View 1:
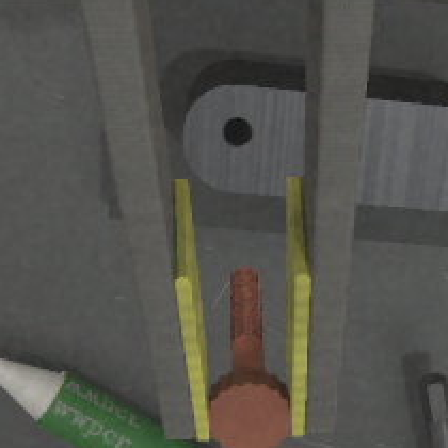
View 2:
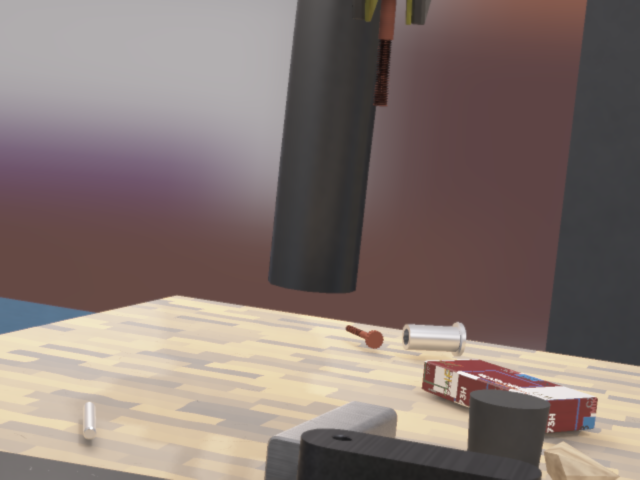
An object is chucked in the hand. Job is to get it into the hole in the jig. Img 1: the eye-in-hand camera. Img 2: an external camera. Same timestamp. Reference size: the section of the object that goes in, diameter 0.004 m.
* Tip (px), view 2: (380,105)
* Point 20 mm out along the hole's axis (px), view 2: (350,363)

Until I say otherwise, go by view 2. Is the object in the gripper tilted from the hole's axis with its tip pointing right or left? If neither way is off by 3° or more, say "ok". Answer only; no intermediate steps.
ok

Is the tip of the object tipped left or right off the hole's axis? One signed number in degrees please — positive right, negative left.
1
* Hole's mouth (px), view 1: (237,132)
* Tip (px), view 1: (245,279)
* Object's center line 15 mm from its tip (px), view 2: (385,47)
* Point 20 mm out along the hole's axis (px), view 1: (239,163)
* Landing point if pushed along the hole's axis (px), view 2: (346,433)

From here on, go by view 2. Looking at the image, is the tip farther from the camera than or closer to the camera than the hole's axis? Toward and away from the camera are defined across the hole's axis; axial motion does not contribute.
Farther

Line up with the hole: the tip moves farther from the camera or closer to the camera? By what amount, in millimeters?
5 mm closer
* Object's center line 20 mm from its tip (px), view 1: (247,360)

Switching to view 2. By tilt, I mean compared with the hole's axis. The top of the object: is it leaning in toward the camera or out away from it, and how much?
In toward the camera, 6 degrees

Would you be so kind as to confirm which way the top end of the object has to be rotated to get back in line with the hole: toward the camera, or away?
Away
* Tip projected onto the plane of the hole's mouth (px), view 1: (237,105)
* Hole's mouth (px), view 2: (342,438)

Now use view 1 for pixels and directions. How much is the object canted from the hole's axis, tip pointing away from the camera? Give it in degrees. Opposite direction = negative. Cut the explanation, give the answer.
-6

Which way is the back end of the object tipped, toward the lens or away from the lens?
Away from the lens
